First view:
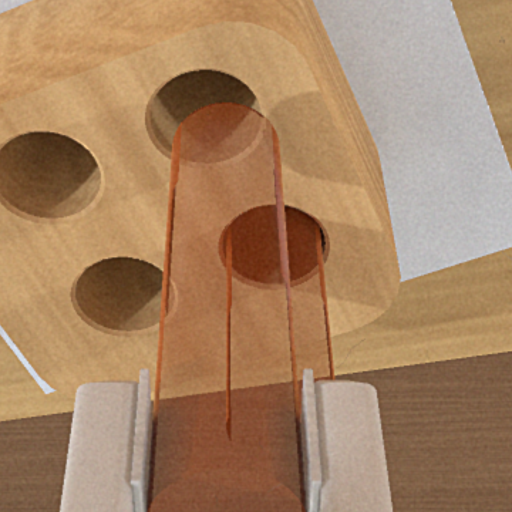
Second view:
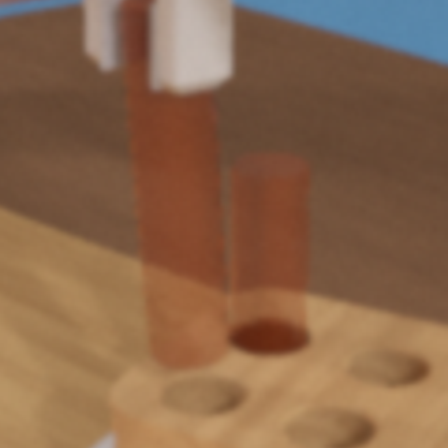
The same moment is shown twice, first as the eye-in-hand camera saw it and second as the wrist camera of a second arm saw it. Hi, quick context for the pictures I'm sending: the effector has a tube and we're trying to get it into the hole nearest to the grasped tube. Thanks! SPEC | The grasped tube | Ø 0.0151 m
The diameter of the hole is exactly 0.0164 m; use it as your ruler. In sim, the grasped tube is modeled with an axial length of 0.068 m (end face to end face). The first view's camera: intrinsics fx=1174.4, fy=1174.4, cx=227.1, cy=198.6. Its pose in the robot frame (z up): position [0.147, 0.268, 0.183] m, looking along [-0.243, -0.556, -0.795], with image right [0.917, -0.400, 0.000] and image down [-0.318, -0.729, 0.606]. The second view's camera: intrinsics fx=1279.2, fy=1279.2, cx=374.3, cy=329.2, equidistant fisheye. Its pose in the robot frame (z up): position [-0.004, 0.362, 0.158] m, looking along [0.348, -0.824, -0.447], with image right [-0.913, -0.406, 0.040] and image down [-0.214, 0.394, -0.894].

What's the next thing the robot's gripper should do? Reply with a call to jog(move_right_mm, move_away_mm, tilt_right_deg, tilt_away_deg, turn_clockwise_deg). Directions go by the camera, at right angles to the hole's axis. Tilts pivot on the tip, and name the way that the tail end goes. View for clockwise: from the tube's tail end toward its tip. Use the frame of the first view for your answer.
jog(-3.0, 0.7, 0, 3, 0)
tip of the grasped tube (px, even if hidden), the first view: (225,145)
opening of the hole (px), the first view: (205,120)
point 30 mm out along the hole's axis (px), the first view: (202,252)
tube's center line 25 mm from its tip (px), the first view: (226,252)
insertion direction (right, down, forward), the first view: [0.00, -0.61, 0.80]
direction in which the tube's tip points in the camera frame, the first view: [0.00, -0.56, 0.83]
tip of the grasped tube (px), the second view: (190,352)
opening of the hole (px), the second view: (203,392)
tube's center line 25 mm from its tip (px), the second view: (180,230)
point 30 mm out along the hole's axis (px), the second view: (200,245)
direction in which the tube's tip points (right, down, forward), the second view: [0.00, 0.88, 0.48]
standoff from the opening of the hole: 8 mm
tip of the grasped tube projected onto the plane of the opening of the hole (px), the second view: (191,387)
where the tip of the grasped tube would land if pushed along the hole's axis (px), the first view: (226,116)
